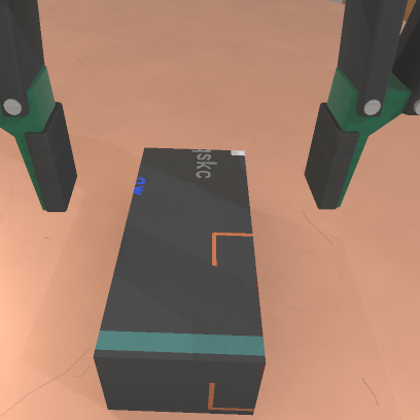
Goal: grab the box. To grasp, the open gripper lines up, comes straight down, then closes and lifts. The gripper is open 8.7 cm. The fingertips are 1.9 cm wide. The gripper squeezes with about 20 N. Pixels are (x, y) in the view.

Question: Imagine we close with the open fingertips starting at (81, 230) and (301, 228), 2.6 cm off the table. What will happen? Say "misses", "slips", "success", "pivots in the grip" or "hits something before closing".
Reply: success
